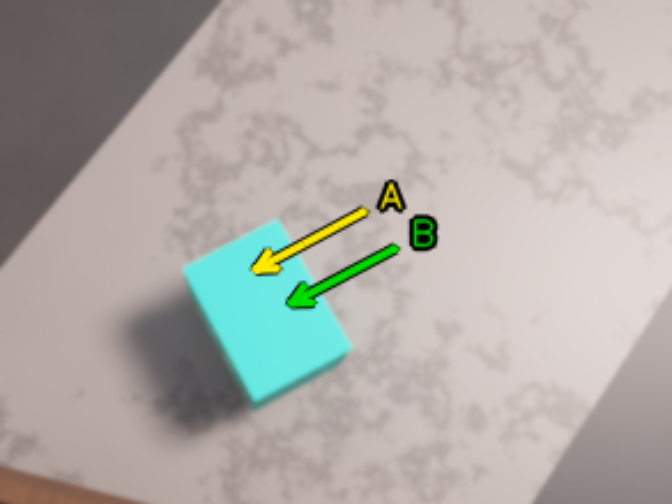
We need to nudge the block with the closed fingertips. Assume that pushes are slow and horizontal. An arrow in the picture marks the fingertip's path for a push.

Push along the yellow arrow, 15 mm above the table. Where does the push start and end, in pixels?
From (363, 211) to (256, 269)

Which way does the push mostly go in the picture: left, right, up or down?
left

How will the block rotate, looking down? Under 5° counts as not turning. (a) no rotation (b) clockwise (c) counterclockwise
c
